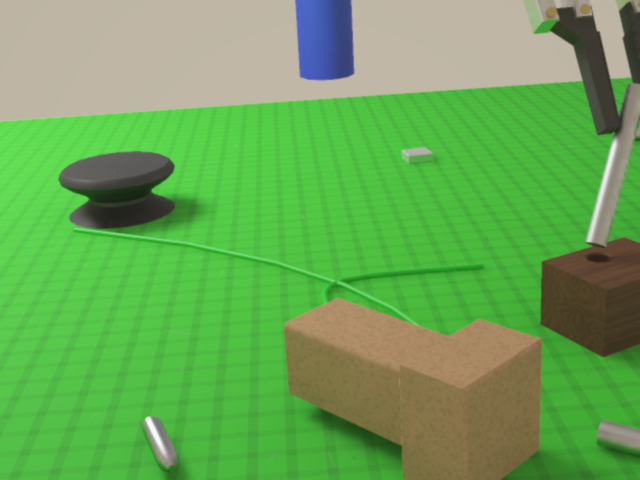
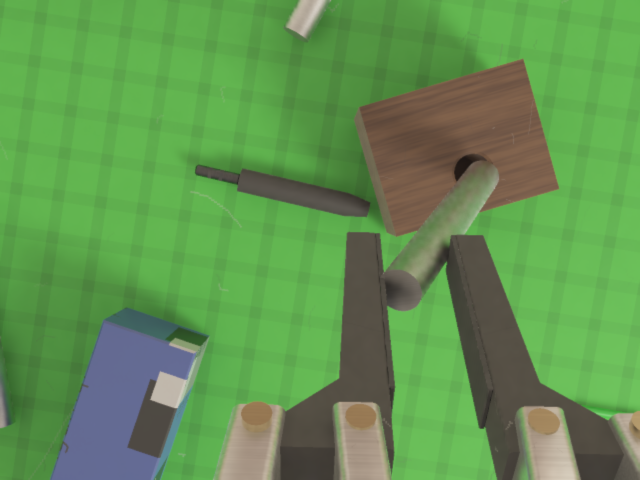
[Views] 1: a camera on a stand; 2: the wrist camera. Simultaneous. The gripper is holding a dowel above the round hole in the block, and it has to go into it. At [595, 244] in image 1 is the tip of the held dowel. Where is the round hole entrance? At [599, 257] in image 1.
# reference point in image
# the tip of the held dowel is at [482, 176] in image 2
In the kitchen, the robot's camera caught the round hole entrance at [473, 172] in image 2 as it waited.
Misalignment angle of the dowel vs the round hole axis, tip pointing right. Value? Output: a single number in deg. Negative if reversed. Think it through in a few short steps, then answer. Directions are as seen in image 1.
Tip at [595, 244]
50 mm back along its center line: [625, 130]
If it were straight, that would be at [600, 127]
The difference has a component of 25.7 px right
At about 2.56 px/mm, that's 25.7 / 2.56 = 10.0 mm
Its back end leans asin(10.0 / 50) = 12° that way, so its tip points left
Answer: -12
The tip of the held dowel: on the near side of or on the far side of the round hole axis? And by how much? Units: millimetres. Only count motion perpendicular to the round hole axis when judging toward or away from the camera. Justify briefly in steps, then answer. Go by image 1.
Image 1: tip at [595, 244], round hole at [599, 257]
Image 2: tip at [482, 176], round hole at [473, 172]
Let g be the gap along the axis, d the offset away from image 1's camera, and s the offset to the right in image 1
s ≈ -1.8 mm
In image 1 it looks 5.1 mm out along the axis: 0.93 g + 0.37 d = 5.1
In image 2 it looks 1.5 mm across the axis (down is positive): 0.77 d - 0.64 s = 1.5
Solving: g = 5.3 mm, d = 0.5 mm
Answer: Far side, 0.5 mm
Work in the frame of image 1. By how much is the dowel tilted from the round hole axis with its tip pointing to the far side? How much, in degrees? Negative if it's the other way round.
-30
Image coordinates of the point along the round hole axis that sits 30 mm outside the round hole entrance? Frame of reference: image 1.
[602, 188]
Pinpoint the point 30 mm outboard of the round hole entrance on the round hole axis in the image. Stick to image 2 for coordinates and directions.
[500, 166]
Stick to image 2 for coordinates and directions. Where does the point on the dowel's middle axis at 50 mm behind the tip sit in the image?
[429, 249]
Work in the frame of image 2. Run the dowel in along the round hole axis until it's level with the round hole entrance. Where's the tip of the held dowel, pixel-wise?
[478, 177]
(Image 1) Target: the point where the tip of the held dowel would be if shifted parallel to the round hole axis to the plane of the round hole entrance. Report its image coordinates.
[595, 256]
